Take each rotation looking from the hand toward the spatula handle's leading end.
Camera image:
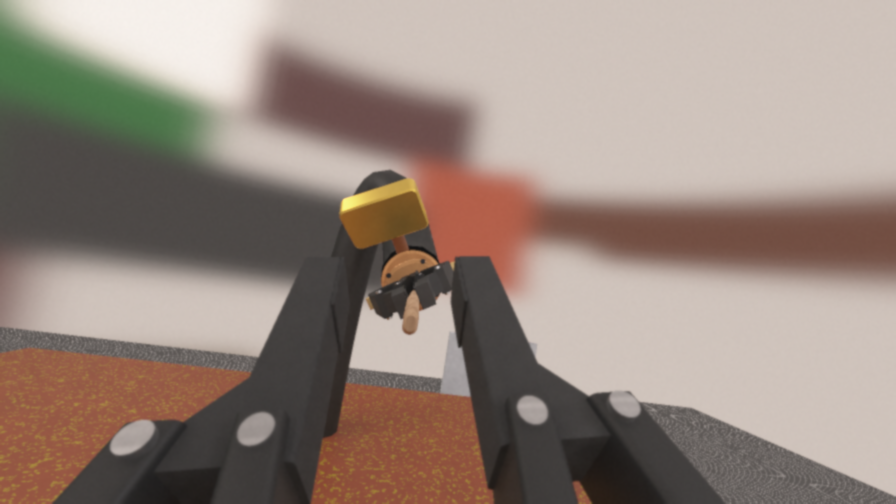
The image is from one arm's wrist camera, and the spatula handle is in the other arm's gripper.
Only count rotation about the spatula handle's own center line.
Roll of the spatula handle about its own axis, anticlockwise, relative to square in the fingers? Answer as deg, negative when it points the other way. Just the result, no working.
31.7

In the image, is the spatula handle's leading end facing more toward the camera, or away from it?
Toward
